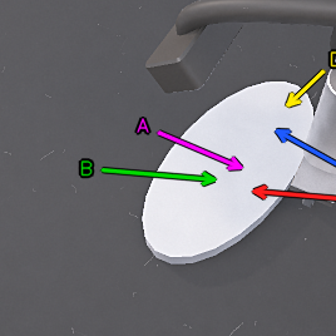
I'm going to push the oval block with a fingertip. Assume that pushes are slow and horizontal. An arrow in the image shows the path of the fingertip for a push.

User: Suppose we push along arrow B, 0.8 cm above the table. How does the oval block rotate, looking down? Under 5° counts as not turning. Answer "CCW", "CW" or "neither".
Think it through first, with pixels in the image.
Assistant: The push goes from (103, 170) to (213, 179).
In the image, it goes mostly right.
The center of mass is at (232, 164).
The push's line passes below the center of mass.
Pushing right, below the center of mass, turns it counterclockwise.
Answer: CCW
